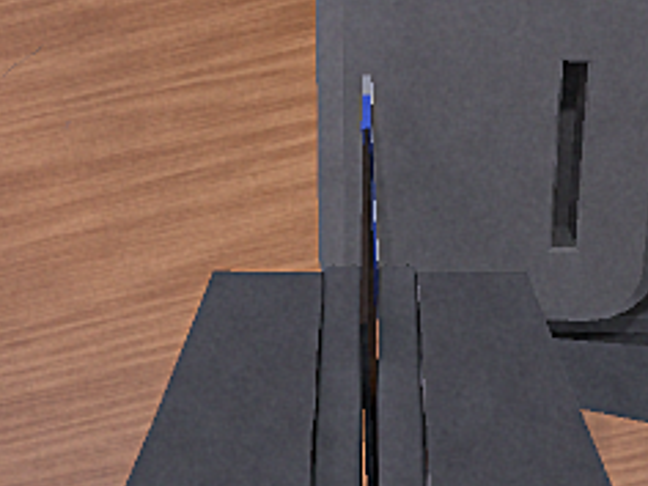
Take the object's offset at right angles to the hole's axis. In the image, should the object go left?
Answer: No
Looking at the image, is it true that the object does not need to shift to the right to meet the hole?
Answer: No
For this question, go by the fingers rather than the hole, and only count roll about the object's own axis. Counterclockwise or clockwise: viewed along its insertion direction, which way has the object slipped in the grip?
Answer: It has slipped counterclockwise in the grip.
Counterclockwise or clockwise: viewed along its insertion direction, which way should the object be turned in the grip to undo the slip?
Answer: It should be turned clockwise in the grip.
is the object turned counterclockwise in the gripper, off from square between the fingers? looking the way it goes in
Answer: yes
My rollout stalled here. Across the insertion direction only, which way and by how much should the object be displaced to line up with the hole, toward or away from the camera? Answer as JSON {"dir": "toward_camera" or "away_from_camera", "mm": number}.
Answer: {"dir": "away_from_camera", "mm": 4}
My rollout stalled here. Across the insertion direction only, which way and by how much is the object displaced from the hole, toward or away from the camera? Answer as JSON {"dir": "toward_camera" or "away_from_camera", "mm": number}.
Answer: {"dir": "toward_camera", "mm": 4}
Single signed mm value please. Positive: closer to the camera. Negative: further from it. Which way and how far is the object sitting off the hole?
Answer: 4
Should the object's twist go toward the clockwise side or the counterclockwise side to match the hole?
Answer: clockwise
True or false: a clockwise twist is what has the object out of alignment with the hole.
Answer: False
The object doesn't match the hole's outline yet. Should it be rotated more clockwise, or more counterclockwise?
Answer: It should be rotated more clockwise.
